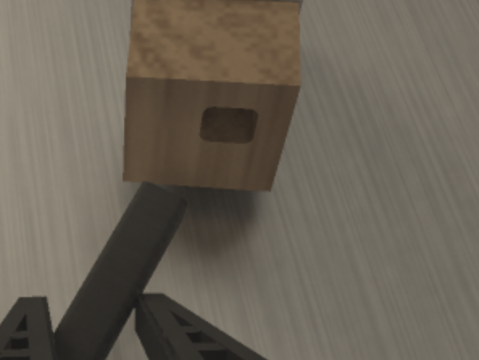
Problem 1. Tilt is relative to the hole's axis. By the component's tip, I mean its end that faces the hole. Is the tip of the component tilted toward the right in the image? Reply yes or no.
yes
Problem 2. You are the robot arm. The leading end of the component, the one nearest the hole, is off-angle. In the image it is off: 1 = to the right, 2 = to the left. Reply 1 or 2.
1
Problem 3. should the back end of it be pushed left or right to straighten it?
right
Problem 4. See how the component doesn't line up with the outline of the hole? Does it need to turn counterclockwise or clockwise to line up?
counterclockwise
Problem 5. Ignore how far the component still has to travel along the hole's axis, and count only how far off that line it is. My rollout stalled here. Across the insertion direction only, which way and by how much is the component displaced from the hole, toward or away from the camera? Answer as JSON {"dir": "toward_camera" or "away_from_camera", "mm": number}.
{"dir": "away_from_camera", "mm": 1.1}
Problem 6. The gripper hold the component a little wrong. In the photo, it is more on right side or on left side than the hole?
Left side
